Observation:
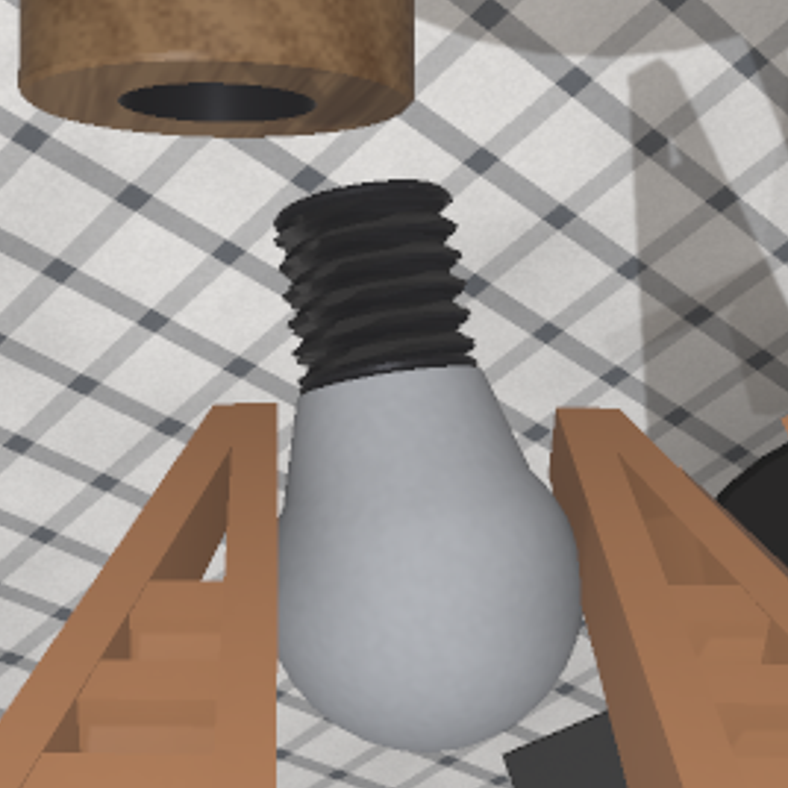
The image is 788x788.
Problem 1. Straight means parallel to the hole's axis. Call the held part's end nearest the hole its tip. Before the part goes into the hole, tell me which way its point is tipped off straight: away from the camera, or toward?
Away
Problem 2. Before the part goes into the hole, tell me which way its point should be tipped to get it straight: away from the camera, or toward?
Toward
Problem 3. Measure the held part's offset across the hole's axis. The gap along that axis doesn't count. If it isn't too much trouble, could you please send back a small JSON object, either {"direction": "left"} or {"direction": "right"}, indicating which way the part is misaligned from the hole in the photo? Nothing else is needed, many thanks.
{"direction": "right"}
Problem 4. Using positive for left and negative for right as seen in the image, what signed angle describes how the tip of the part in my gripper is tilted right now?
9°
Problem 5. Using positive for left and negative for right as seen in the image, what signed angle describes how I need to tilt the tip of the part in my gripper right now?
-9°
